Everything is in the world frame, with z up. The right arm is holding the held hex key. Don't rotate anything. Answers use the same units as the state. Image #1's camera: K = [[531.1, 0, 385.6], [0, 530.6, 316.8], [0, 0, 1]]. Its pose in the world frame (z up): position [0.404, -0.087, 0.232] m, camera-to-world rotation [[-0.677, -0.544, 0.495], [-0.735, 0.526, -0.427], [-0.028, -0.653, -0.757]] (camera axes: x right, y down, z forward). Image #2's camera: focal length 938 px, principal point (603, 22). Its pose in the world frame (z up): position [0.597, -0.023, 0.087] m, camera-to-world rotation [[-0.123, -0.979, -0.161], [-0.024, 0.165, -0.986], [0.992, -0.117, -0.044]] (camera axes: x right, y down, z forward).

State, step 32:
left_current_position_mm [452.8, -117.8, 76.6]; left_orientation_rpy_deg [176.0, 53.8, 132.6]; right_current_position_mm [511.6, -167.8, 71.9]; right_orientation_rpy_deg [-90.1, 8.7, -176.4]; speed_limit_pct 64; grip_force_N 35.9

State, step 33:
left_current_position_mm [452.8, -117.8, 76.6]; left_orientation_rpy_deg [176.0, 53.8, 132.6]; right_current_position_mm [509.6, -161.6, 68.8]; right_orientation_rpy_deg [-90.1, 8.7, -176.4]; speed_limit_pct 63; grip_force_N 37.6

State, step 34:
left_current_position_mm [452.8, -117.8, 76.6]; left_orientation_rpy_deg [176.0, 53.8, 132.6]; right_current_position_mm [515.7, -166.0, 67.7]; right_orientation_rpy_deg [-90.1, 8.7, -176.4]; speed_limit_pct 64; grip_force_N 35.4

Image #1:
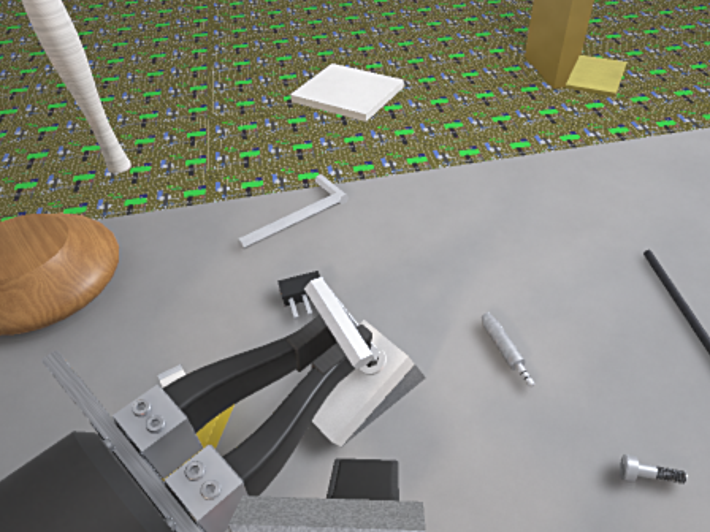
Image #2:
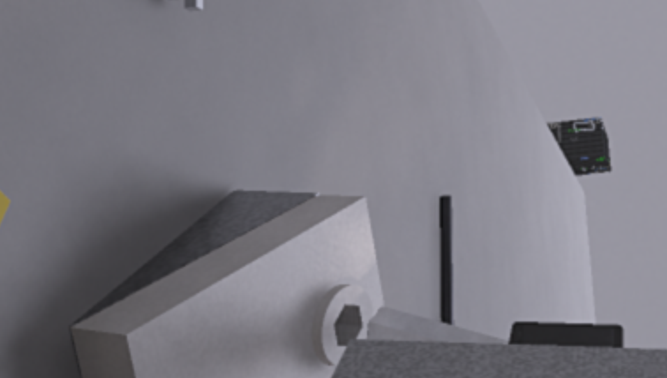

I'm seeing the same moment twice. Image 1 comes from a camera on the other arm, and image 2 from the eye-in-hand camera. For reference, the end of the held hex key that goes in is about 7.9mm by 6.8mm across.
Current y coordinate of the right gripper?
-166.0 mm
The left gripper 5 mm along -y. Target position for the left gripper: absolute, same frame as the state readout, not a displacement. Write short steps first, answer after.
Now at [452.8, -117.8, 76.6]
Move by [0.0, -5.0, 0.0]
x: 452.8 + 0.0 = 452.8
y: -117.8 - 5.0 = -122.8
z: 76.6 + 0.0 = 76.6
=> [452.8, -122.8, 76.6]
